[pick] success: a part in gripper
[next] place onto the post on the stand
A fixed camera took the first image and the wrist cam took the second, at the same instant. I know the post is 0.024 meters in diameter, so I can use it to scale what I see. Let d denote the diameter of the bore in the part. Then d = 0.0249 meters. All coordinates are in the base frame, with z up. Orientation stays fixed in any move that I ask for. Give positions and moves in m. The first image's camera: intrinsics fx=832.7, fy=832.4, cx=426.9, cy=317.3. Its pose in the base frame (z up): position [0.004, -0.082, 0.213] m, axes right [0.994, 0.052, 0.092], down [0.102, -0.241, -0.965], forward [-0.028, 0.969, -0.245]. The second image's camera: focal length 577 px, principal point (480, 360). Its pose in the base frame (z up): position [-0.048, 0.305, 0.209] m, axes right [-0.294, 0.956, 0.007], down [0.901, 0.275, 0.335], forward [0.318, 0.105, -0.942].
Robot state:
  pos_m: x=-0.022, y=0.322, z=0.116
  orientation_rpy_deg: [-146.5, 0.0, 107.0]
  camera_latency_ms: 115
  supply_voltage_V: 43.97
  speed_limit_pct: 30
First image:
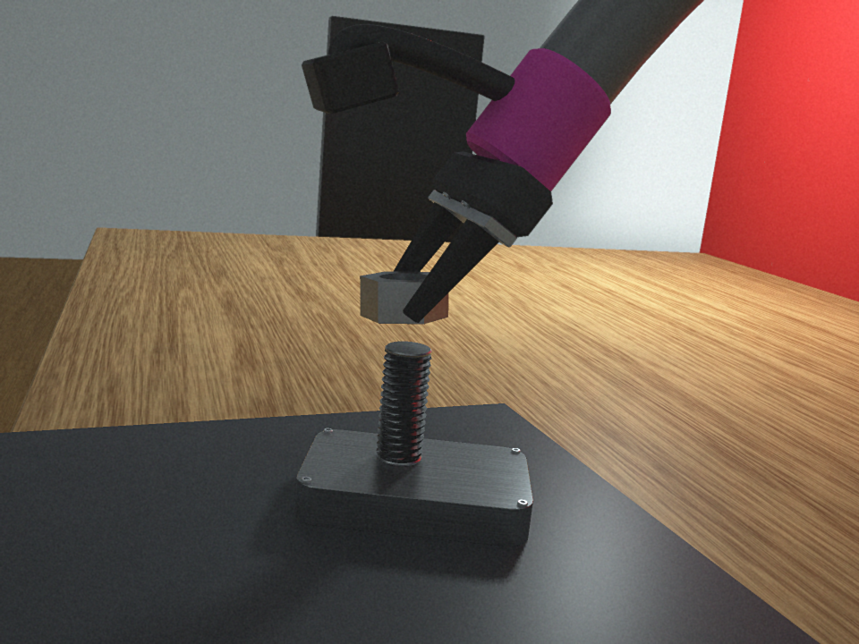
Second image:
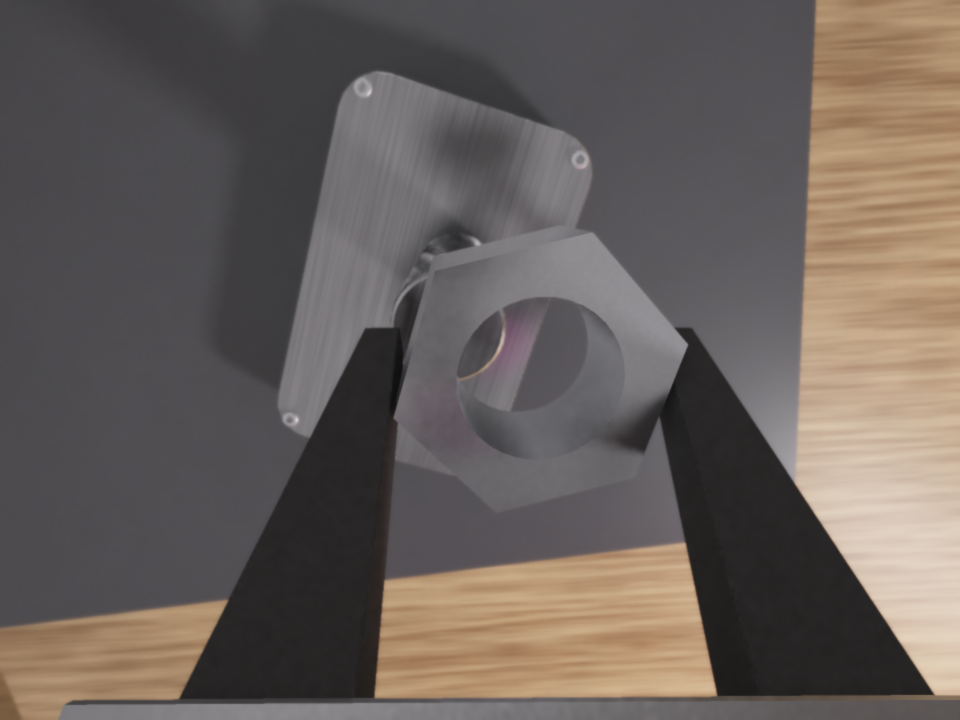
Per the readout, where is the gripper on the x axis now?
-0.022 m

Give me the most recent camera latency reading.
115 ms

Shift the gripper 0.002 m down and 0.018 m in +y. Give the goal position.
x=-0.022, y=0.340, z=0.114

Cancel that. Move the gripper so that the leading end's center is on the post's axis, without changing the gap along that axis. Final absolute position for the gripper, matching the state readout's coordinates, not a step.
x=-0.018, y=0.309, z=0.116
